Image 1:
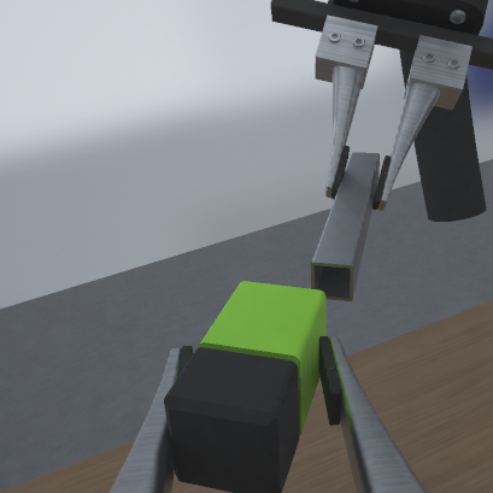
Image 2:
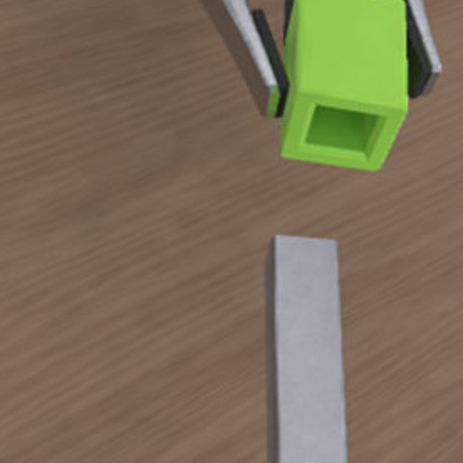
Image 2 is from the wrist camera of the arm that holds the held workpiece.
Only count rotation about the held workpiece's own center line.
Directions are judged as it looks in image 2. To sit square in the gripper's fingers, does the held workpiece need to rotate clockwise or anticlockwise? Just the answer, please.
anticlockwise
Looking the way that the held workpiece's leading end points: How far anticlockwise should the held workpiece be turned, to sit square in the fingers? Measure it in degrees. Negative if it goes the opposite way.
12
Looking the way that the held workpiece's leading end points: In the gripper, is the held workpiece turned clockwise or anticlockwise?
clockwise
